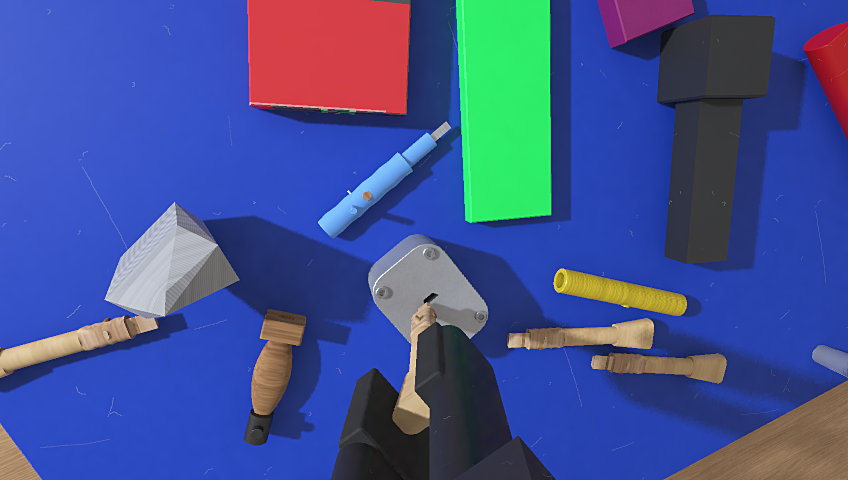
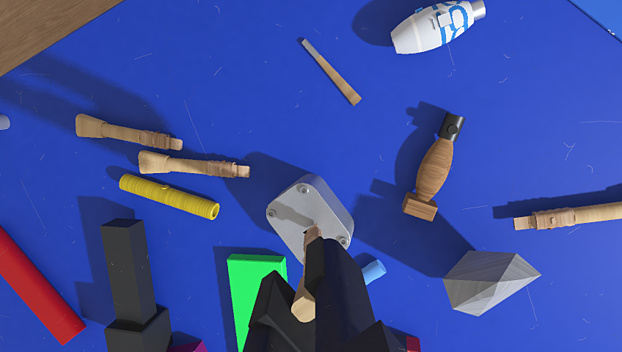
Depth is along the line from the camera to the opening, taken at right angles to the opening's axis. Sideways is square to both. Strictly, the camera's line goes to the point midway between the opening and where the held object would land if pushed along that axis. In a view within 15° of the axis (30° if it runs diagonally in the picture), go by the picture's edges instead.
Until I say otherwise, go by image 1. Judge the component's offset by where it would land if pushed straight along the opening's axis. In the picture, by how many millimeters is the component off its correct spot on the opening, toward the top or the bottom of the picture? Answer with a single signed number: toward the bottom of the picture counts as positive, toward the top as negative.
+3.0 mm

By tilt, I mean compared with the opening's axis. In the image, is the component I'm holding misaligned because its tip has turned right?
Yes

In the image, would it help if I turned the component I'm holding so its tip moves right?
No

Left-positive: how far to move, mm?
-2.9 mm

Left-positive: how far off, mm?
2.9 mm
